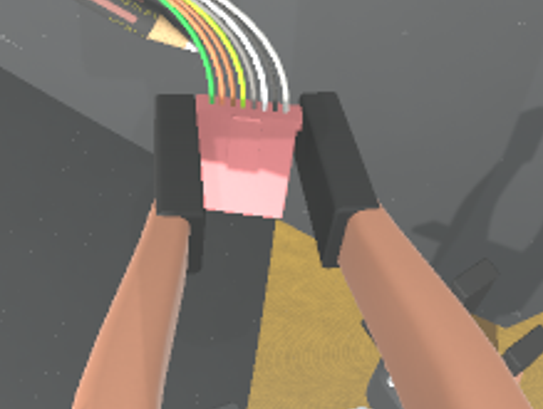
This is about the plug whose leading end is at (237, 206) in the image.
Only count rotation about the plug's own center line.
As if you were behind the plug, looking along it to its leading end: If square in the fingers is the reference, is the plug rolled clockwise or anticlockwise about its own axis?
clockwise

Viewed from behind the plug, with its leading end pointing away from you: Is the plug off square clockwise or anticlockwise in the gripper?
clockwise

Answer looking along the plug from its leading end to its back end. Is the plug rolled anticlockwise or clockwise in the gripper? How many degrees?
anticlockwise, 13 degrees
